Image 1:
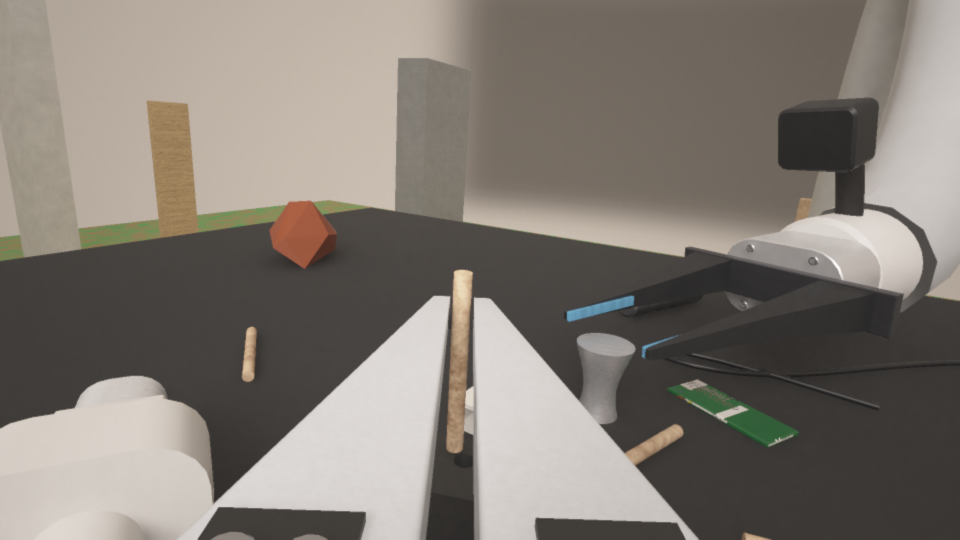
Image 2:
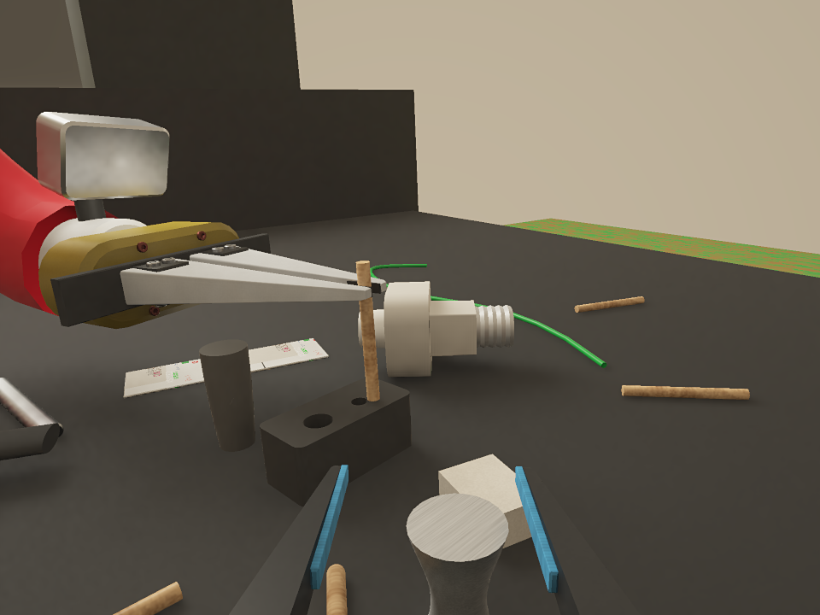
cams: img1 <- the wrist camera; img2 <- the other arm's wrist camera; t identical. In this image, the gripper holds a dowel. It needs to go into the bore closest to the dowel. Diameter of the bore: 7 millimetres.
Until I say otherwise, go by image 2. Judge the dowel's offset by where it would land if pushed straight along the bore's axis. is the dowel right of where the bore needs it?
yes

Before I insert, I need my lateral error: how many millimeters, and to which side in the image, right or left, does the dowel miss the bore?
6.1 mm, right
